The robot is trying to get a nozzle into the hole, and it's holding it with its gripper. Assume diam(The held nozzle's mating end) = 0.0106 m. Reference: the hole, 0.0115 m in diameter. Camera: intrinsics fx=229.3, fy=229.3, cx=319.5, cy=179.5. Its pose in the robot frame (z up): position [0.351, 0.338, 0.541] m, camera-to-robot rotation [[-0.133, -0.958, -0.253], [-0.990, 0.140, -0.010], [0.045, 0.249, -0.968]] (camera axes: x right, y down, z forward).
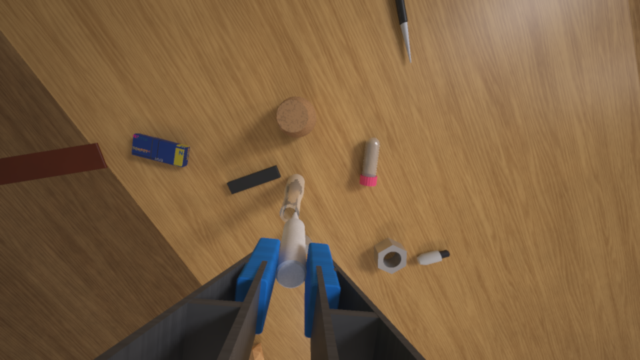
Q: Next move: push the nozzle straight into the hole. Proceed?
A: No. Swing the nozzle's rear end 4.1° further from the camera, pivoting on its leading end. Shift the nozzle 5 mm to the left and 2 mm further from the camera. Then slide it straight in.

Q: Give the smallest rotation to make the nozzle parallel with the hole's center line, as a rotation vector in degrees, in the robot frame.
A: [-3, -3, 0]

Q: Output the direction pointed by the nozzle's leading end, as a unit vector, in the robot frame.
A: [-0.06, 0.05, -1.00]

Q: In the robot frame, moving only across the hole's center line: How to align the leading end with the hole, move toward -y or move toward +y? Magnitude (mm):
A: 5 mm +y

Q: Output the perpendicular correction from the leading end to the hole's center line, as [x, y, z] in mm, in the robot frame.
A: [-0.3, 5.2, 0.0]
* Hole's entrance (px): (289, 213)
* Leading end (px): (295, 213)
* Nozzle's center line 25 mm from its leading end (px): (294, 224)
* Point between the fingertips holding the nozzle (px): (292, 259)
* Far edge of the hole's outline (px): (288, 219)
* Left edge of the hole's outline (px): (282, 212)
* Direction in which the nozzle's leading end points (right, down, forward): [-0.08, -0.19, 0.98]
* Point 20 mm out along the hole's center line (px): (287, 223)
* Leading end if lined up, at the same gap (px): (289, 214)
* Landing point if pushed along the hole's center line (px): (295, 212)
